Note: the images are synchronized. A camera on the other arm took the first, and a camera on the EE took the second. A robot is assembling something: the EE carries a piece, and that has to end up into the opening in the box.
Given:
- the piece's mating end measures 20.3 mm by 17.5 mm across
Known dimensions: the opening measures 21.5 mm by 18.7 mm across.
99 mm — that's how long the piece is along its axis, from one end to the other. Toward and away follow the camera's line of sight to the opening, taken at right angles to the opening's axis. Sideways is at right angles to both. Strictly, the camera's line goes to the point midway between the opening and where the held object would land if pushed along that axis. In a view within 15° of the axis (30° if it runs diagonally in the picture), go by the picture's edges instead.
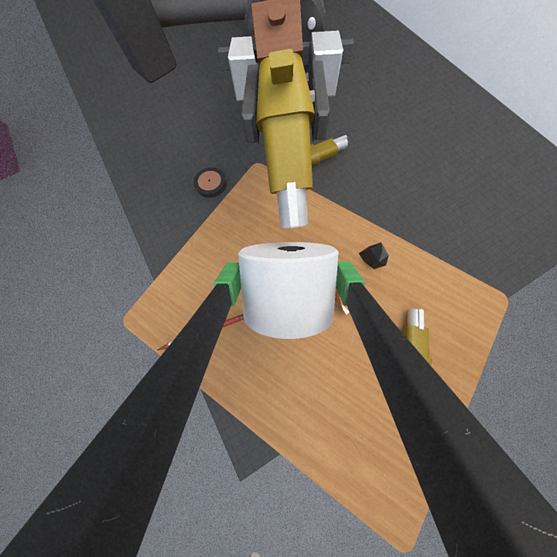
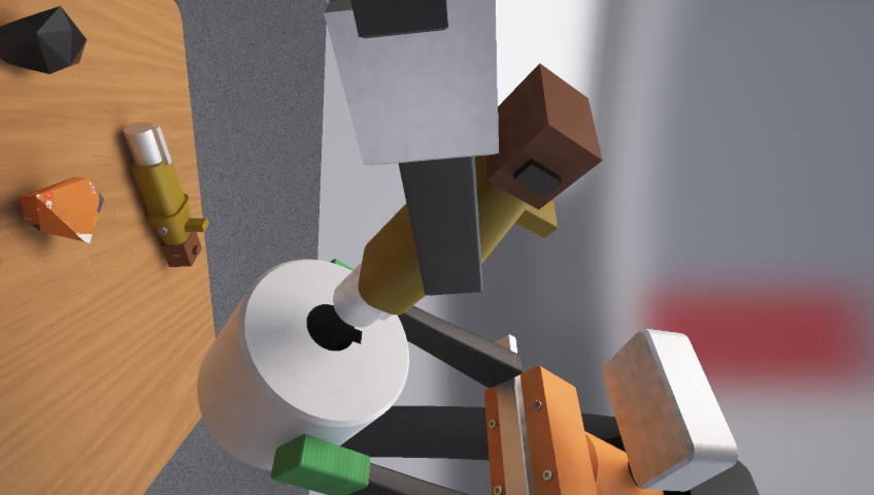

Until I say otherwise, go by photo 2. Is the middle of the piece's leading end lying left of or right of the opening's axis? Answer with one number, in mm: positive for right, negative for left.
0.7

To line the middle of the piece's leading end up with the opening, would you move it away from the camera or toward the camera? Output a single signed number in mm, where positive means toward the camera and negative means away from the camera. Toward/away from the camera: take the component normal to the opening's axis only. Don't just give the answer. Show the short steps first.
Photo 2: leading end at (355, 304), opening at (331, 327)
Photo 1: leading end at (294, 226), opening at (291, 248)
Let g be the gap along the axis, d the offset away from photo 2's camera, and s the offset to the right in photo 2
s ≈ 0.7 mm
In photo 2 it looks 10.9 mm out along the axis: 0.63 g + 0.78 d = 10.9
In photo 1 it looks 13.9 mm out along the axis: 0.99 g - 0.08 d - 0.15 s = 13.9
Solving: g = 14.3 mm, d = 2.4 mm
Answer: 2.4

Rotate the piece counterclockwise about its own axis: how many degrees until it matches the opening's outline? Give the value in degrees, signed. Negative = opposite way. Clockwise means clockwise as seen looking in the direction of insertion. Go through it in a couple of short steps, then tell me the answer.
Across its leading end, its midline runs from (329, 294) to (380, 313)
Matched to the opening, that would run from (329, 294) to (380, 313)
So it's rolled about 0°
Answer: 0

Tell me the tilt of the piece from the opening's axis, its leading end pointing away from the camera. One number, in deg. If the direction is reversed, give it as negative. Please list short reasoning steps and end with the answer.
If it were straight, the piece would be seen about 42° from end-on
It's seen about 38° from end-on
Its back end leans 42 - 38 = 4° toward the camera, so its leading end points away from the camera
Answer: 4
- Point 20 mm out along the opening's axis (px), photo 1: (291, 216)
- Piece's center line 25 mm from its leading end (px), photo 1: (290, 183)
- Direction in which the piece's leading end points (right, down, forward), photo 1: [0.11, 0.94, 0.31]
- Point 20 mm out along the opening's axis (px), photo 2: (358, 298)
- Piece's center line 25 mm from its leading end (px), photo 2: (393, 270)
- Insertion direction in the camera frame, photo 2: [-0.57, 0.56, 0.60]
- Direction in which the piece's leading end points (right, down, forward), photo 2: [-0.57, 0.49, 0.66]
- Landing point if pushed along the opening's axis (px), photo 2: (336, 324)
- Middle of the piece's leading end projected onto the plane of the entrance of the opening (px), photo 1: (294, 248)
